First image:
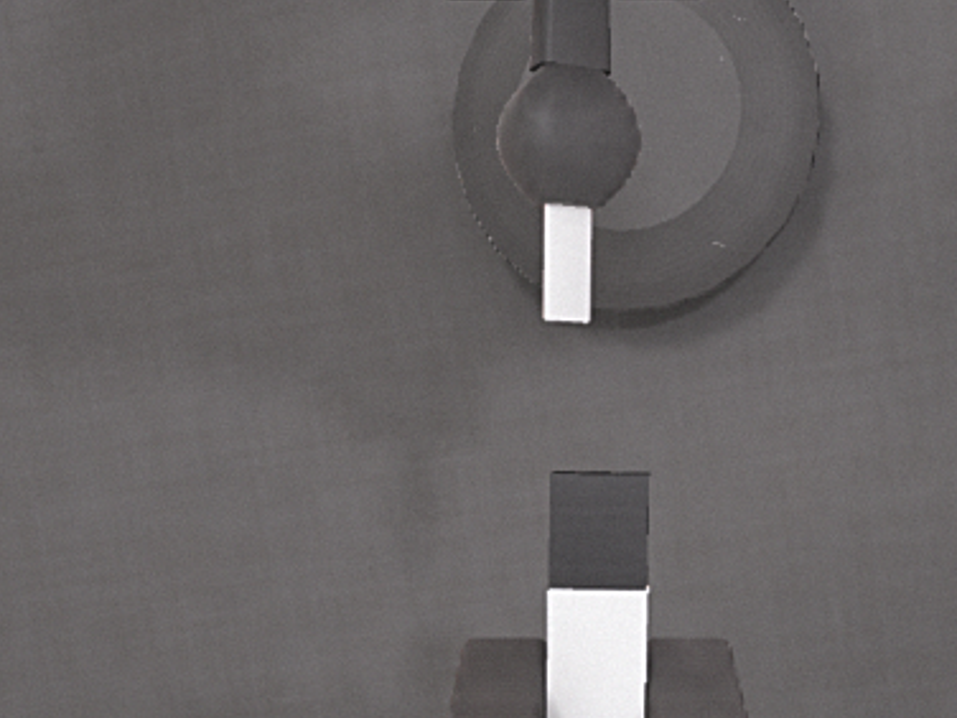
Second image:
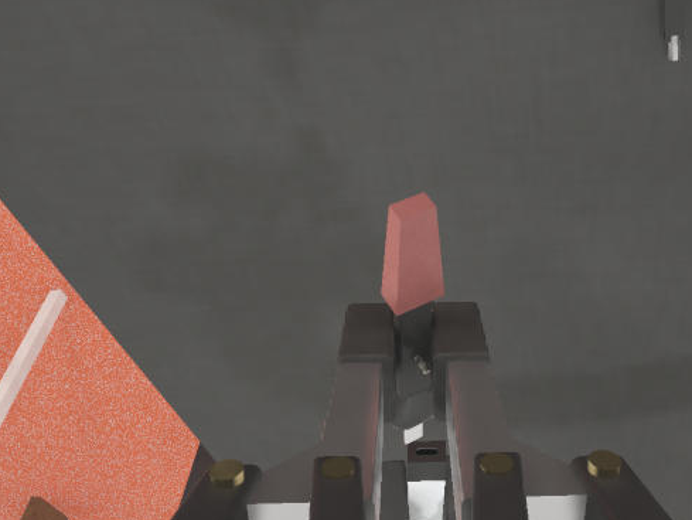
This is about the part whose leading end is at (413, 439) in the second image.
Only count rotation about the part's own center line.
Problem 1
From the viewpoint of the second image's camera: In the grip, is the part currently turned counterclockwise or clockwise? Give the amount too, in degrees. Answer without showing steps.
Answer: Counterclockwise, 28 degrees
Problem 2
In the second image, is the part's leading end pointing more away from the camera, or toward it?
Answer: Away
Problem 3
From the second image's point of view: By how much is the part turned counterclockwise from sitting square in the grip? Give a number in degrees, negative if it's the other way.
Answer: 28
